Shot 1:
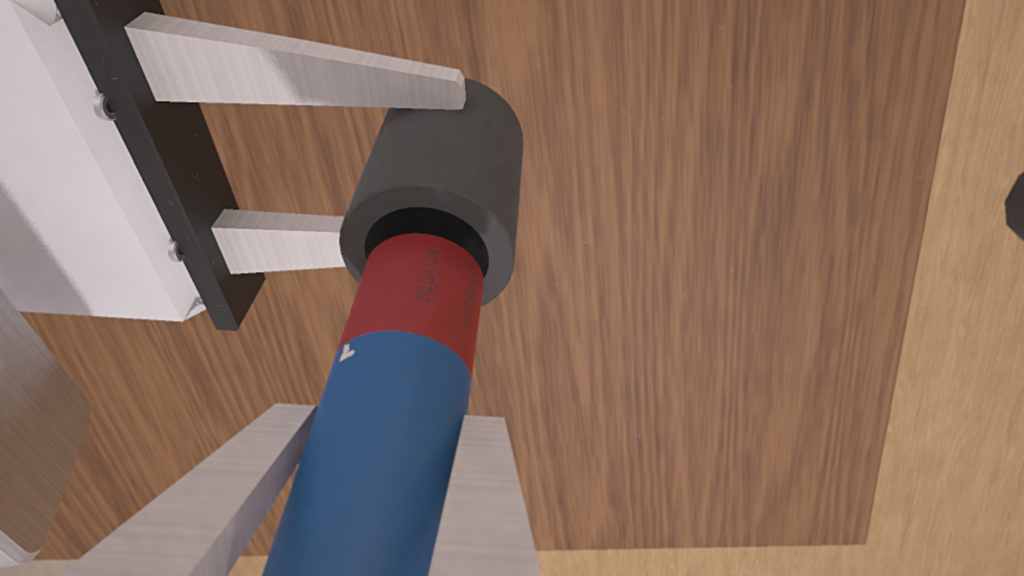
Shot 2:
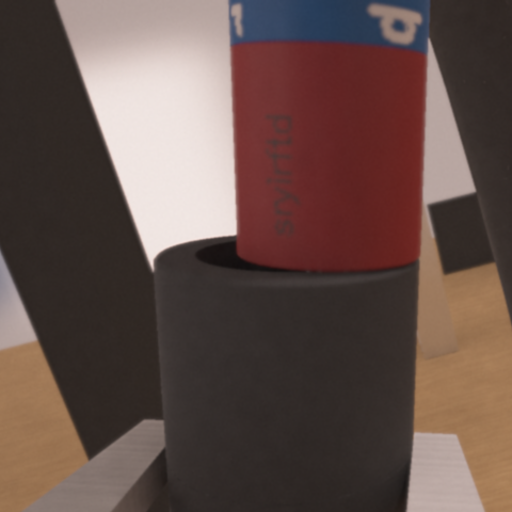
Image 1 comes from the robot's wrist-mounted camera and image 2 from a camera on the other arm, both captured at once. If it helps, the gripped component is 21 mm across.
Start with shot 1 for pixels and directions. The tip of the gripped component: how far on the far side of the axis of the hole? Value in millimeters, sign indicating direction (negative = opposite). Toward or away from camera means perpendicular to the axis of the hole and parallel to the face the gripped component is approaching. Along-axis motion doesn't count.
+4.9
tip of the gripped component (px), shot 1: (425,278)
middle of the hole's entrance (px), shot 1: (427,257)
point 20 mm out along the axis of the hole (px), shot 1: (406,344)
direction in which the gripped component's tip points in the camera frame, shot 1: [0.04, -0.69, 0.73]
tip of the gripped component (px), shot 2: (330,254)
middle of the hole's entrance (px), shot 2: (290,252)
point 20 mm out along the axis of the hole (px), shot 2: (288,74)
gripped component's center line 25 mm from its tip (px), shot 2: (330,24)
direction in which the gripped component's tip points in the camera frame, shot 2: [-0.03, 0.97, 0.25]
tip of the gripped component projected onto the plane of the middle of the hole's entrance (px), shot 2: (330,255)
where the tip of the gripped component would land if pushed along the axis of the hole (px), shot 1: (425,277)
